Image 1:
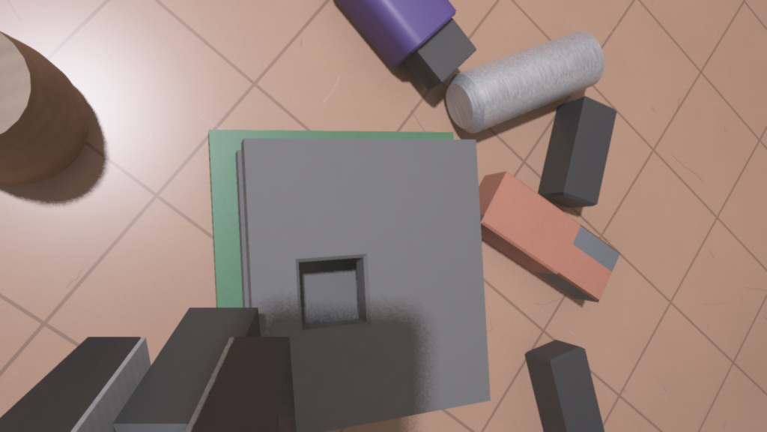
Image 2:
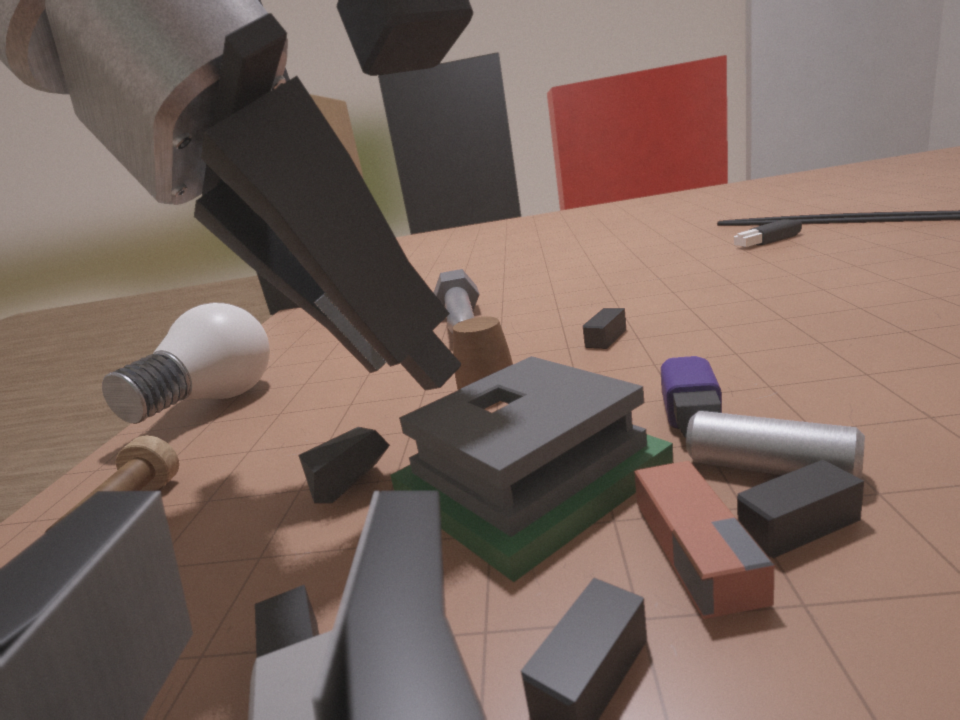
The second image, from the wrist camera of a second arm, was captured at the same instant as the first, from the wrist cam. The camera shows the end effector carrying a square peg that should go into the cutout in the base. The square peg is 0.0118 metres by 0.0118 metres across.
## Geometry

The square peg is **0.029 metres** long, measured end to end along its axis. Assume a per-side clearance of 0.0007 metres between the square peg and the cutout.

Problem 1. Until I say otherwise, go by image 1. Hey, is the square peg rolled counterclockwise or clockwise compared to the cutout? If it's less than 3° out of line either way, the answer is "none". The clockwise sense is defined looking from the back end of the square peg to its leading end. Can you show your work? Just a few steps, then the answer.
Across its leading end, its midline runs from (199, 334) to (257, 334)
Matched to the cutout, that would run from (199, 333) to (257, 334)
So it's rolled about 1° counterclockwise
Final answer: none
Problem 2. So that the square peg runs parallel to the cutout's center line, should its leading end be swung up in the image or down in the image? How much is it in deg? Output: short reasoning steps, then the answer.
Leading end at (228, 334)
20 mm back along its center line: (189, 413)
If it were straight, that would be at (237, 359)
The difference has a component of 55.0 px down in the image
At about 7.14 px/mm, that's 55.0 / 7.14 = 7.7 mm
Its back end leans asin(7.7 / 20) = 23° that way, so its leading end points up in the image
Final answer: down, 23°
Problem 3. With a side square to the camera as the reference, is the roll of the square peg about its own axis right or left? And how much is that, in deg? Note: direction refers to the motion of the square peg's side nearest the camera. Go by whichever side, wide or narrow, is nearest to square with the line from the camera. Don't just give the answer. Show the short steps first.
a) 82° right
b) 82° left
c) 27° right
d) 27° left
Across its leading end, its midline runs from (199, 334) to (257, 334)
Square to the camera, that would run from (201, 322) to (255, 345)
So it's rolled about 27° left
Final answer: d
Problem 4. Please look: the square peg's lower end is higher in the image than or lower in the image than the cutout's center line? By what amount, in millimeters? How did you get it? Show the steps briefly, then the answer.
Leading end at (228, 334), cutout at (334, 293)
Gap along the axis ≈ 3.7 mm
Pushed straight in, it lands at (227, 330)
Its miss has a component of 31.9 px down in the image
Scale that way ≈ 5.29 px/mm
Offset = 31.9 / 5.29 = 6.0 mm
Final answer: lower, 6.0 mm
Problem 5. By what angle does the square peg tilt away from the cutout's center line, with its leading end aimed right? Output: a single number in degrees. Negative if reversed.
18
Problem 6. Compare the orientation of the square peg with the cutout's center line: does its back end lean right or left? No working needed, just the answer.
left
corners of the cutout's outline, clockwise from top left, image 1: (299, 262), (364, 257), (367, 323), (302, 330)
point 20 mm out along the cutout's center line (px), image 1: (365, 306)
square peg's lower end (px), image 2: (444, 378)
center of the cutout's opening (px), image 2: (495, 397)
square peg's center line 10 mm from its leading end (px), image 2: (424, 356)
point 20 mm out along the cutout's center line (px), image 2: (485, 338)
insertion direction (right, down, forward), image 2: [0.16, 0.92, 0.35]
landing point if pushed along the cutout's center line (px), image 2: (446, 388)
